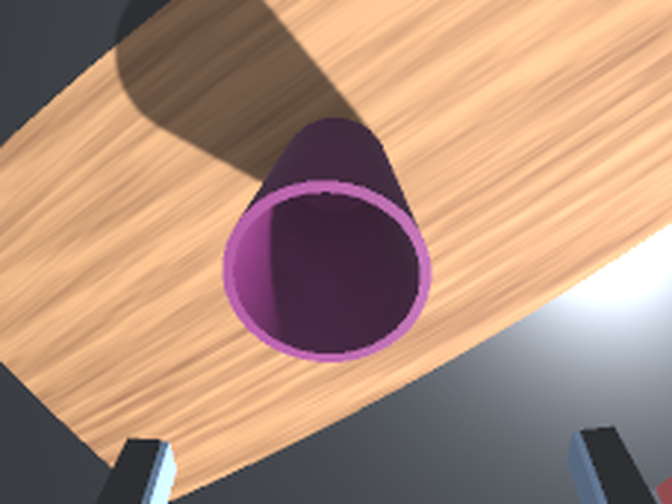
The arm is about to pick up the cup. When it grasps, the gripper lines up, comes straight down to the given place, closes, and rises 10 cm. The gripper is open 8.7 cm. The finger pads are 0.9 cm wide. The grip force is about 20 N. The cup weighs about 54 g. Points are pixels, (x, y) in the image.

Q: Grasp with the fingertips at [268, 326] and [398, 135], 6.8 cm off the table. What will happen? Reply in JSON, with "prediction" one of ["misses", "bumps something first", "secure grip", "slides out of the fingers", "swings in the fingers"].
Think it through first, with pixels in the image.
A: Way in: clear.
The fingers overlap it by 2.7 cm from their tips.
Width at the pads: 6.3 cm
Once gripped, the pads press on it head-on.
Weight: about 54 g
Center of mass: [331, 212], 0.1 cm horizontally from the middle of where it's gripped
The pads can hold that.
Answer: {"prediction": "secure grip"}
